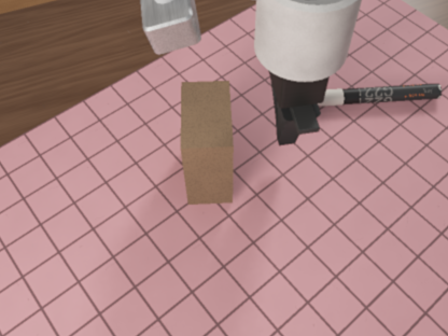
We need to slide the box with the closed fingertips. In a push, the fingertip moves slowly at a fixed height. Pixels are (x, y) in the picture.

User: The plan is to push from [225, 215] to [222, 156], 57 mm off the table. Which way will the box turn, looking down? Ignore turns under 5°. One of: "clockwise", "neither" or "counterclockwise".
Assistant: counterclockwise

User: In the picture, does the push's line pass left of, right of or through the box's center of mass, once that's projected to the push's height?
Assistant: Right of it

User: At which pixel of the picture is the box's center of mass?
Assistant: [208, 144]
